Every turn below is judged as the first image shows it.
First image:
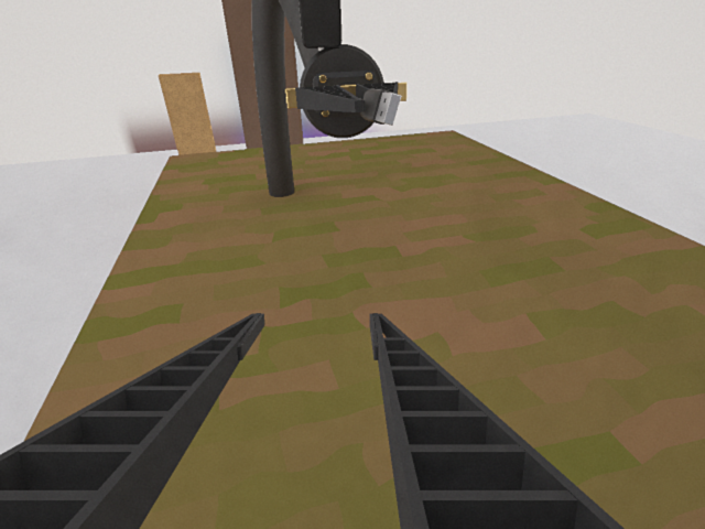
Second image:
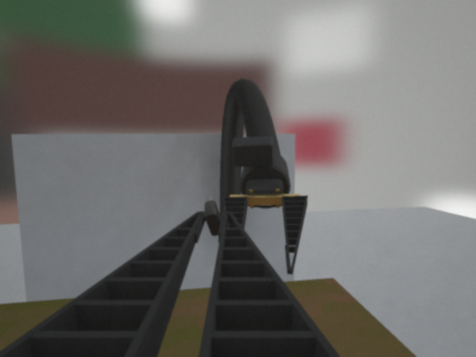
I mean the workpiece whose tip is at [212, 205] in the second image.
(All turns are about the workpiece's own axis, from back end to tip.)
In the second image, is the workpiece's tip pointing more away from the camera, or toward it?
Away

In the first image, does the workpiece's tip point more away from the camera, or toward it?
Toward

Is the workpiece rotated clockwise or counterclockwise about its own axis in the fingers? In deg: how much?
Clockwise, 19°
